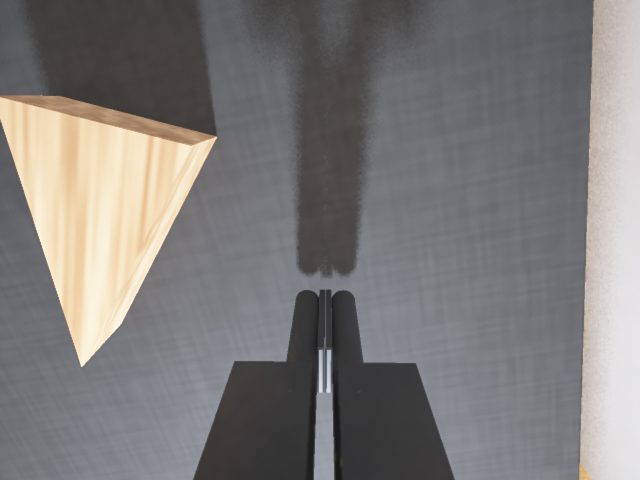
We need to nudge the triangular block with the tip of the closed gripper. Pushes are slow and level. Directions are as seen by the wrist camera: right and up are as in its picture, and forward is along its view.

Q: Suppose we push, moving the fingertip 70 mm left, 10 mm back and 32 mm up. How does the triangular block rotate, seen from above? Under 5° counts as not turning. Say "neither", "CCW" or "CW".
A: CW
